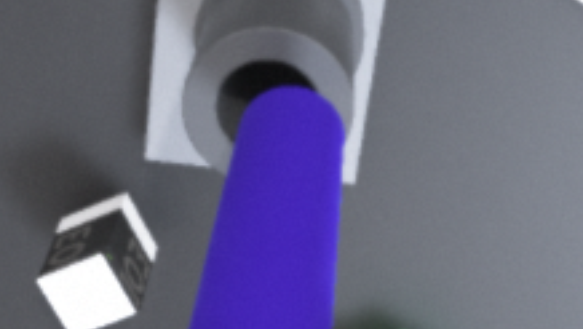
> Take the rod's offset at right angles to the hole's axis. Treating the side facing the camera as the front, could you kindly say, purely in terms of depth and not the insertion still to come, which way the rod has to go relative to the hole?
Toward the back

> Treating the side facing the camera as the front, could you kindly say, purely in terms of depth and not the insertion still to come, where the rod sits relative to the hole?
In front of it

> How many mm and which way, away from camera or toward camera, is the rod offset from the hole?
2.2 mm toward the camera.

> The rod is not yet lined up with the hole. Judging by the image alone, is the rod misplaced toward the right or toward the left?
Toward the right
